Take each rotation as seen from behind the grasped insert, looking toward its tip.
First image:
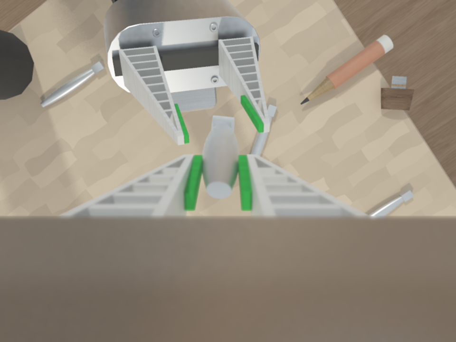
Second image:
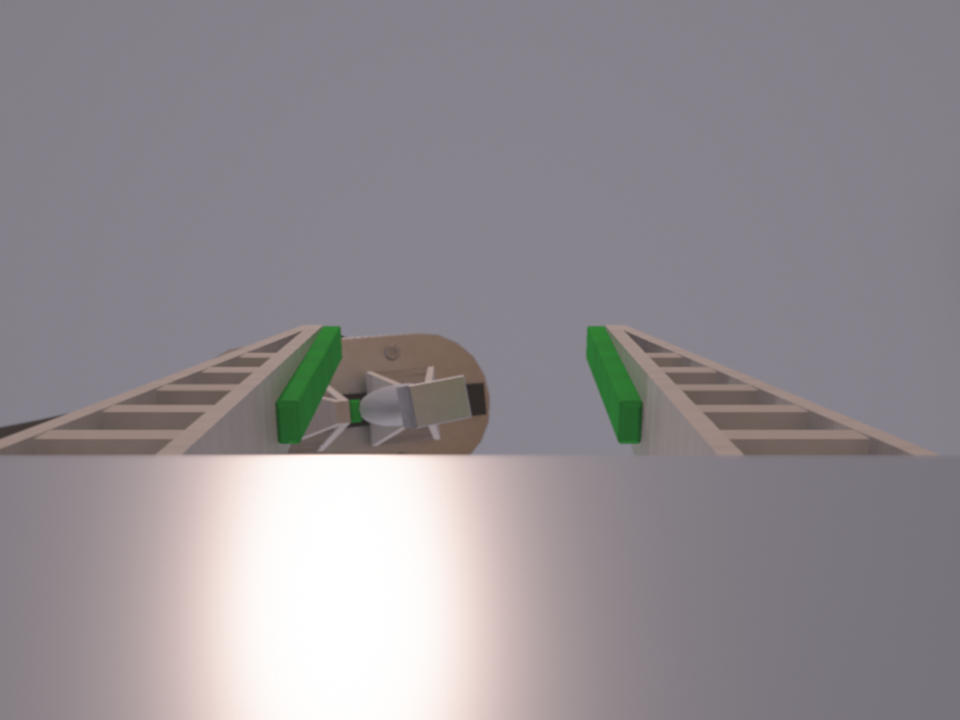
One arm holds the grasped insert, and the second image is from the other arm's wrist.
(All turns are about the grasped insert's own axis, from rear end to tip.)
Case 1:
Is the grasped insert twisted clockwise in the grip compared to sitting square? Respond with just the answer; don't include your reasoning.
Yes

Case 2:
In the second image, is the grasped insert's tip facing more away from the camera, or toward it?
Toward
